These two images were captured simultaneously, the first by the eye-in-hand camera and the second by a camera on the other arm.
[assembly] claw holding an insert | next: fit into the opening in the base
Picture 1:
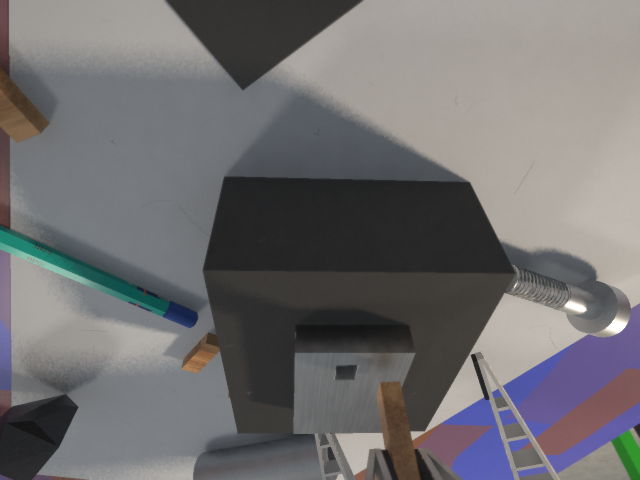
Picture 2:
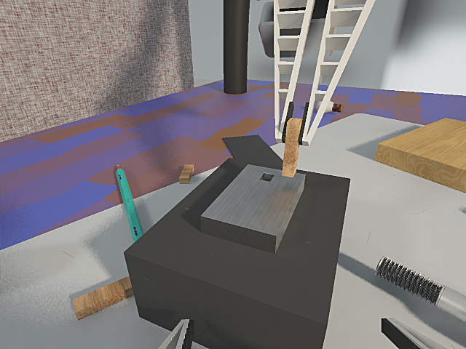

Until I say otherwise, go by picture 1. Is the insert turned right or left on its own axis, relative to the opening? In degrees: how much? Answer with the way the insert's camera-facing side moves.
2° left

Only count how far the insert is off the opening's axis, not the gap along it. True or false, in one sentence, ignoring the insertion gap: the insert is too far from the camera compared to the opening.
True, it is too far from the camera.

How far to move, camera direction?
2.7 mm toward the camera.
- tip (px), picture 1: [388, 388]
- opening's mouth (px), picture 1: [346, 372]
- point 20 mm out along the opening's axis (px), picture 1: [351, 440]
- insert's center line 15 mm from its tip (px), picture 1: [397, 440]
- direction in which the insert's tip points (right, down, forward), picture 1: [-0.05, -0.69, 0.72]
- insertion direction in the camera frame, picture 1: [-0.03, -0.69, 0.72]
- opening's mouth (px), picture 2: [266, 176]
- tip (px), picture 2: [289, 173]
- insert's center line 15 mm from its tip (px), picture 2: [292, 147]
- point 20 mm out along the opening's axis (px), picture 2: [268, 143]
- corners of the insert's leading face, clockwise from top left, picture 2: [285, 168], [296, 170], [293, 177], [281, 175]
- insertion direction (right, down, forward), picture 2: [0.01, 0.89, 0.46]
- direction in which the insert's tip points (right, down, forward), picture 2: [-0.01, 0.89, 0.46]
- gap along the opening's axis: 5.0 mm
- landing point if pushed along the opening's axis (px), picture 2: [288, 181]
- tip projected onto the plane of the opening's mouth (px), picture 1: [385, 373]

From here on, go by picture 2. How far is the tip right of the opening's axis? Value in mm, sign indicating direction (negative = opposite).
11.9
